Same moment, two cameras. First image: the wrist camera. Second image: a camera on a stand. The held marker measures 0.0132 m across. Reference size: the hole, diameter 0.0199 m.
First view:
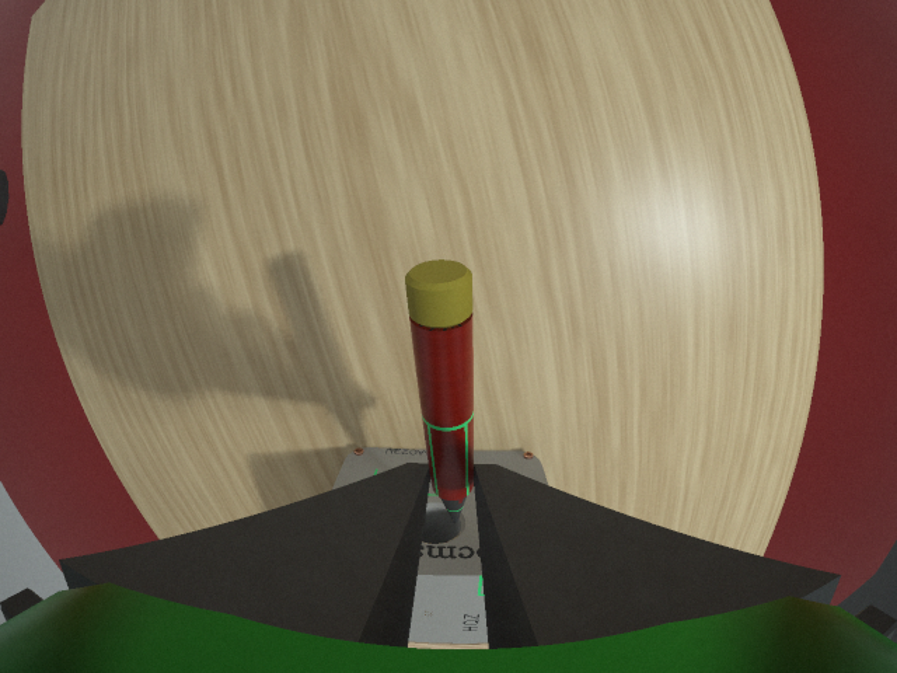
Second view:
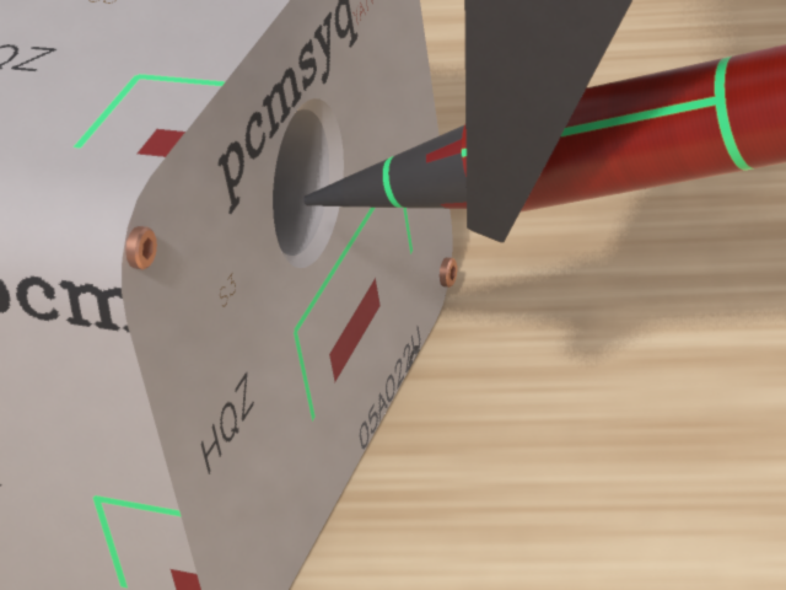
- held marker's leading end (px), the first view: (455, 522)
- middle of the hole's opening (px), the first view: (435, 522)
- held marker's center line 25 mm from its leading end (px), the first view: (452, 485)
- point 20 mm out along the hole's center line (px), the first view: (434, 482)
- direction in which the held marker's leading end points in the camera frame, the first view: [0.05, 0.83, 0.56]
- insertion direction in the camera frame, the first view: [-0.01, 0.95, 0.30]
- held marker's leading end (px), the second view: (306, 200)
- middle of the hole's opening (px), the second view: (309, 183)
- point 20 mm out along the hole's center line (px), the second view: (448, 198)
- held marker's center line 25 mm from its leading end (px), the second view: (476, 166)
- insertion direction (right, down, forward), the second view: [-0.93, -0.12, 0.36]
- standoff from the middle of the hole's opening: 3.3 mm
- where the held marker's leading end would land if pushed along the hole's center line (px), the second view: (283, 198)
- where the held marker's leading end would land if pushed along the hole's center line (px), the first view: (455, 528)
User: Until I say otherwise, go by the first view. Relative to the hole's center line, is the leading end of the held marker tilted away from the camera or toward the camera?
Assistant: away
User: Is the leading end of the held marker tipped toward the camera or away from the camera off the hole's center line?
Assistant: away
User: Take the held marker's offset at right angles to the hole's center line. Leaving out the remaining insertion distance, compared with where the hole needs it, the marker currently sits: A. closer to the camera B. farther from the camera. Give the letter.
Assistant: A
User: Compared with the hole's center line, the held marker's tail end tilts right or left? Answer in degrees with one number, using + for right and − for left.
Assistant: -3
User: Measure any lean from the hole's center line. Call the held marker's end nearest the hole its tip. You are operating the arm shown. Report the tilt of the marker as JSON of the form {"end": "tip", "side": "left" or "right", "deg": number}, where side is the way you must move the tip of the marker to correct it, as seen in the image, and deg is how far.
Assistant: {"end": "tip", "side": "left", "deg": 3}
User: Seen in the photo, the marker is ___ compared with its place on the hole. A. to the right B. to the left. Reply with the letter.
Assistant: A
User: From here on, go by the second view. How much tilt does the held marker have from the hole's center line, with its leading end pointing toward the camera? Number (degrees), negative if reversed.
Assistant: -8
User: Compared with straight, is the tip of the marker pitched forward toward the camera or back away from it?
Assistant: The tip is pitched back away from the camera.
